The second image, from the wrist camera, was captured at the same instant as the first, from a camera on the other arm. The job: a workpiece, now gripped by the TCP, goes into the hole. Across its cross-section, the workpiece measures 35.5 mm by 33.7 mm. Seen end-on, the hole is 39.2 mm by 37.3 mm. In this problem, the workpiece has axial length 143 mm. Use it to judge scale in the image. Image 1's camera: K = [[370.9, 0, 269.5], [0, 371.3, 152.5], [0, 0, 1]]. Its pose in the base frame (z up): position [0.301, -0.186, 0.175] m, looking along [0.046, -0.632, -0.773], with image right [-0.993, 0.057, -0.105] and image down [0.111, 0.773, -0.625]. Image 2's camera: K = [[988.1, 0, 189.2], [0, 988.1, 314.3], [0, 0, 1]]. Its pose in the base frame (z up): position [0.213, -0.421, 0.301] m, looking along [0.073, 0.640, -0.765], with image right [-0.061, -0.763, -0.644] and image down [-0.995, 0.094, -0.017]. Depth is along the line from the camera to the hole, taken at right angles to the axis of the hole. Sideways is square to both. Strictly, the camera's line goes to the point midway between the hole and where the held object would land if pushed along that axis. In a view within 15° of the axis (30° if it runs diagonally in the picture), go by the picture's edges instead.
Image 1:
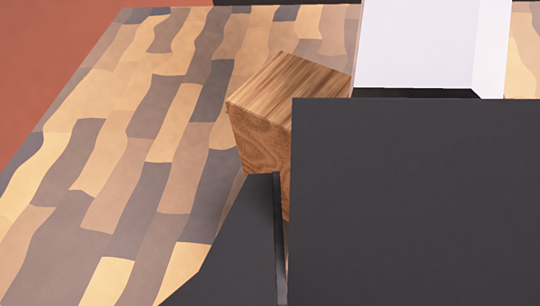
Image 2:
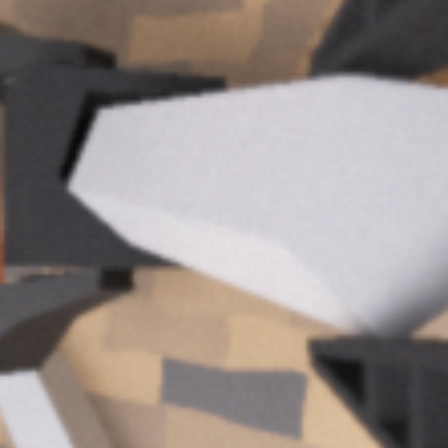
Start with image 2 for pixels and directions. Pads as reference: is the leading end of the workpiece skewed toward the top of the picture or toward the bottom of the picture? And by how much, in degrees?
up, 10°
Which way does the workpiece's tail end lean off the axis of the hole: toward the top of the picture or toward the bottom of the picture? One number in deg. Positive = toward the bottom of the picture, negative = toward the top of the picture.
6
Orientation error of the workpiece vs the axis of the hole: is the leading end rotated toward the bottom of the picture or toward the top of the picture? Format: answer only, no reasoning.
up
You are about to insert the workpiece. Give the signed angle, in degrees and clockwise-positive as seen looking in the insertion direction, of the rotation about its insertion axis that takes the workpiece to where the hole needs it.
-3°
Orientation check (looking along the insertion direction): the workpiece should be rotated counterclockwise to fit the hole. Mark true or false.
True
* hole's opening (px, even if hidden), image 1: [395, 128]
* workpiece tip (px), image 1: [415, 107]
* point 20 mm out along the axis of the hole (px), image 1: [394, 45]
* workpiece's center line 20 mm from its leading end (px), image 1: [424, 26]
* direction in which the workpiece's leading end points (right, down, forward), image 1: [-0.15, 0.98, -0.09]
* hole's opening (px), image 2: [130, 156]
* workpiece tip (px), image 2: [136, 172]
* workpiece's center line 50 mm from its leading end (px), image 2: [193, 179]
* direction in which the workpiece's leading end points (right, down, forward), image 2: [-0.30, -0.17, 0.94]
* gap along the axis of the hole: 5.0 mm
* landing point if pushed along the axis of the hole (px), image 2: [131, 173]
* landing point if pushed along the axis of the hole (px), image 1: [415, 128]
